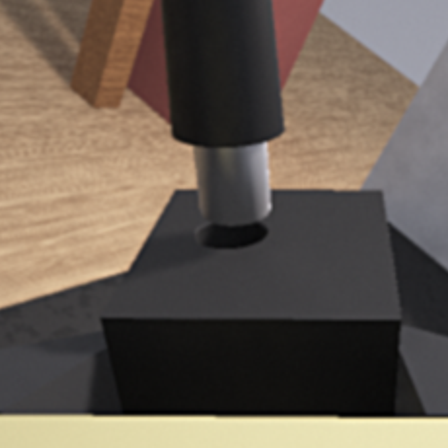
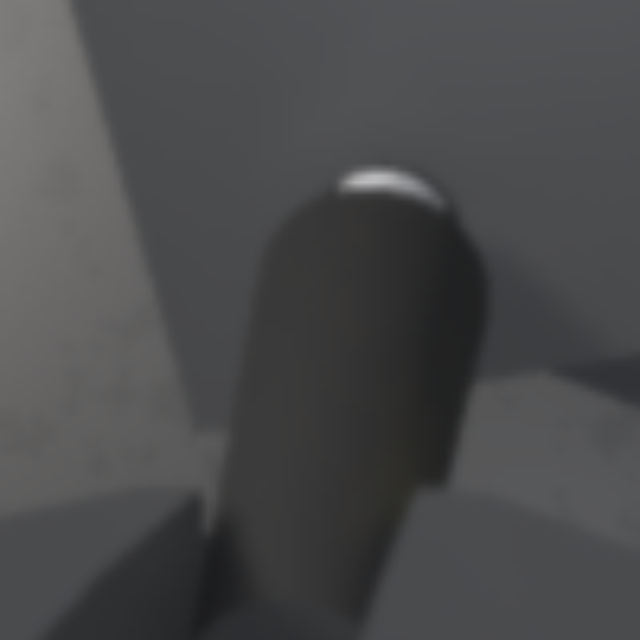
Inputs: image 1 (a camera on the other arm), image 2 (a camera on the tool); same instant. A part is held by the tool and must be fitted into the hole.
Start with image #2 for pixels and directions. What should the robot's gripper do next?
Shift the part 1.2 mm away from the camera. Then slide it straight in.
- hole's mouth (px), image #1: (230, 232)
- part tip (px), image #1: (235, 211)
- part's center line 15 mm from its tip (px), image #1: (226, 108)
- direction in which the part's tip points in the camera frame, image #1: [0.00, 0.83, 0.55]
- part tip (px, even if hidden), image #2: (385, 240)
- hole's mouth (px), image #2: (388, 239)
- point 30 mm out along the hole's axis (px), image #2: (355, 398)
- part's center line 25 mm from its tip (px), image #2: (357, 371)
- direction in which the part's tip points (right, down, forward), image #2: [0.01, -0.44, 0.90]
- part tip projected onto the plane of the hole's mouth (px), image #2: (389, 224)
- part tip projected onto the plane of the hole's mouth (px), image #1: (237, 233)
